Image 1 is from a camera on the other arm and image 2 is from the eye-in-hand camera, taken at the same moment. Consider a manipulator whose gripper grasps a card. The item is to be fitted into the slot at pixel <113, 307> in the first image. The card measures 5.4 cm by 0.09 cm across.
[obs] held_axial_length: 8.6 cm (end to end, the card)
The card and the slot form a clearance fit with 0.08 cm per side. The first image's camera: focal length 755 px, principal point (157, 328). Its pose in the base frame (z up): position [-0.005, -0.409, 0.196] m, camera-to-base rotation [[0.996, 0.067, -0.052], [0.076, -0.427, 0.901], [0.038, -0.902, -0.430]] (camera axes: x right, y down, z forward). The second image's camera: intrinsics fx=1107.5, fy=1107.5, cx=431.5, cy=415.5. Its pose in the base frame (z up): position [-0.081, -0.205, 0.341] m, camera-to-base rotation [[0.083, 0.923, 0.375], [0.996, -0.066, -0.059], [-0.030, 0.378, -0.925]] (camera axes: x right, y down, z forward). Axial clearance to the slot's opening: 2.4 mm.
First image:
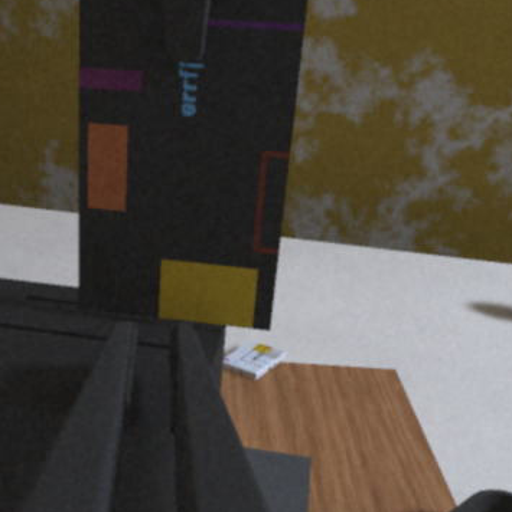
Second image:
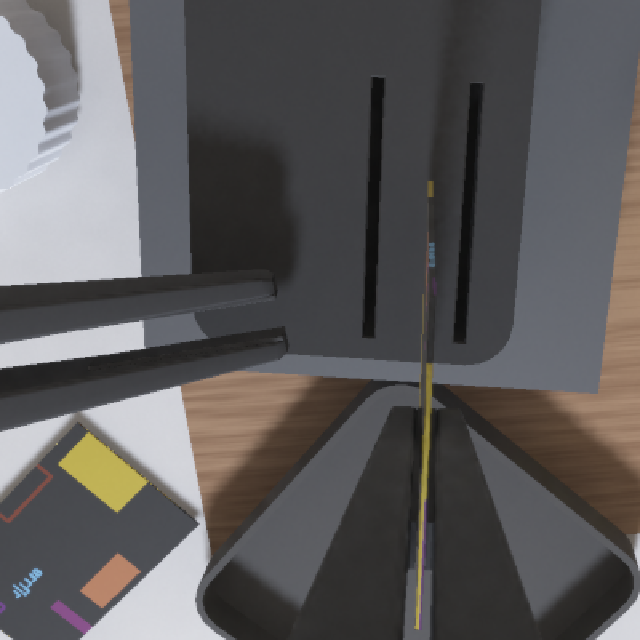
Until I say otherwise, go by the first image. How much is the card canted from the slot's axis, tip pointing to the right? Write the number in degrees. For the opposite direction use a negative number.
0

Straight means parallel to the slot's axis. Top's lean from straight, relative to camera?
2° away from the camera.

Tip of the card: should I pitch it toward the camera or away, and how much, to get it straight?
Away, 2°

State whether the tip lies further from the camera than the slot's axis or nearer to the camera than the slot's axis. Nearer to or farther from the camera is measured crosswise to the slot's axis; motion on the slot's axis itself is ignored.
nearer
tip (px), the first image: (172, 318)
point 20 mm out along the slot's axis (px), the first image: (114, 242)
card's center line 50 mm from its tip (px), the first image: (182, 135)
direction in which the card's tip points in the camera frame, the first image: [-0.04, 0.92, 0.40]
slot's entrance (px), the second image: (467, 218)
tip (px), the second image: (425, 305)
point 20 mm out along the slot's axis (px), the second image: (467, 240)
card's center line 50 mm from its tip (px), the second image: (425, 386)
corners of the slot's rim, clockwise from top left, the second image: (470, 83), (483, 83), (464, 342), (453, 341)
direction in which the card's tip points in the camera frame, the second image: [-0.01, -0.38, 0.93]
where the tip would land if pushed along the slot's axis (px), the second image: (425, 302)
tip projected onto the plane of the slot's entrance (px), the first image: (172, 326)
